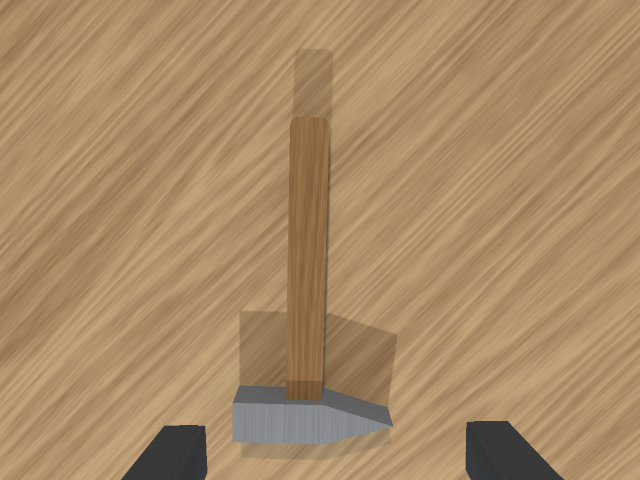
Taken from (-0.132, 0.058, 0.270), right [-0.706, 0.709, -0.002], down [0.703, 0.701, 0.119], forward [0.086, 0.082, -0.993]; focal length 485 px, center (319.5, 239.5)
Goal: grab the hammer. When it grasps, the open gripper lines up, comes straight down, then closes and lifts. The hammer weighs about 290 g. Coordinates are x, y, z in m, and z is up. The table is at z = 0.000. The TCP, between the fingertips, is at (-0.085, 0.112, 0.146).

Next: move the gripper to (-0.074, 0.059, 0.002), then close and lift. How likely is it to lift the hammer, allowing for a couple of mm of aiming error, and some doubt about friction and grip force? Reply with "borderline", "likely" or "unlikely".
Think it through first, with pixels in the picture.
Open fingertips: (185, 257) and (311, 255)
Their height above the table: 0.002 m
Way in: a finger hits the hammer at (311, 271).
Answer: unlikely
